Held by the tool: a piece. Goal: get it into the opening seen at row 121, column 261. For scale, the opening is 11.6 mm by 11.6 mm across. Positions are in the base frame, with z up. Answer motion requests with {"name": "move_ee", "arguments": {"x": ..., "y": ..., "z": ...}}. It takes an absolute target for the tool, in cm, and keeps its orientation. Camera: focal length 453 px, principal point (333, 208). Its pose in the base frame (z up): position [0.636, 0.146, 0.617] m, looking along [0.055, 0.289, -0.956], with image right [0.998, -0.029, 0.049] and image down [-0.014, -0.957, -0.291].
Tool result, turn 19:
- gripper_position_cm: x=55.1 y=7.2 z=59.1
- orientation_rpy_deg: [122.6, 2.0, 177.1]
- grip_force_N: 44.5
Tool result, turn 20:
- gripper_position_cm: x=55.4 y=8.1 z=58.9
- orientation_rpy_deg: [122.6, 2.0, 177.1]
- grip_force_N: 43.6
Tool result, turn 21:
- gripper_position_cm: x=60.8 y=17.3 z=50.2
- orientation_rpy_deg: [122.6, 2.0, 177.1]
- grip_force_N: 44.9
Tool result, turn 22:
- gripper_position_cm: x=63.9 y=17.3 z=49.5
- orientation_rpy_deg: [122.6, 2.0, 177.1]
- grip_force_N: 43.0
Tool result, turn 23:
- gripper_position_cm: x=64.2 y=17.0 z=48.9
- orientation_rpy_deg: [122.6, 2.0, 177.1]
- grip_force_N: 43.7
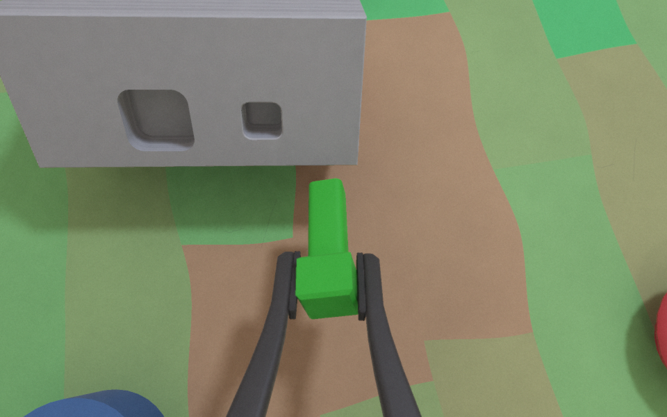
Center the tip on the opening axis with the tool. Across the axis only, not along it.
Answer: {"name": "move_ee", "arguments": {"x": 62.2, "y": 18.3, "z": 50.7}}
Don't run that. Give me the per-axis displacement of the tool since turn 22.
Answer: x=0.3 y=-0.3 z=-0.6
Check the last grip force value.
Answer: 43.7 N
